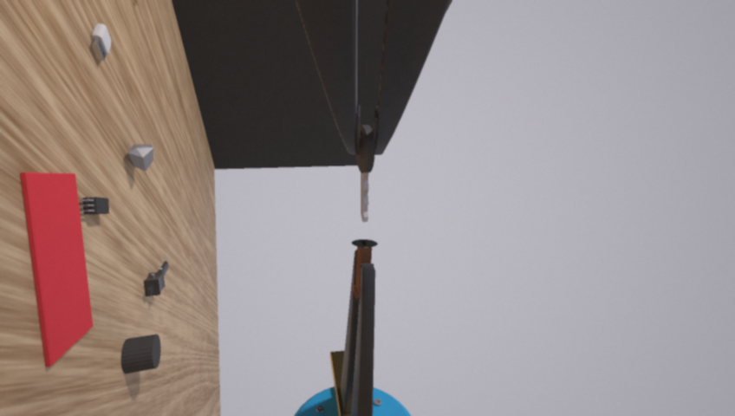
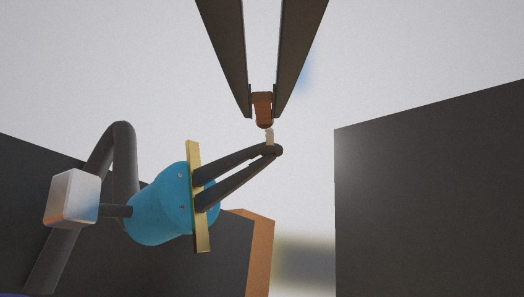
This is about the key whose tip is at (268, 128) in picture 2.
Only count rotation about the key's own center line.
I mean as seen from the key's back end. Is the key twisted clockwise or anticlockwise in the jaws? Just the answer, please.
anticlockwise
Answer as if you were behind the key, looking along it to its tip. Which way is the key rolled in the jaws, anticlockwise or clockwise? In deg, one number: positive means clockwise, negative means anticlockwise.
-16
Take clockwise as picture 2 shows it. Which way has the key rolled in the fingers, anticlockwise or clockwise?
clockwise
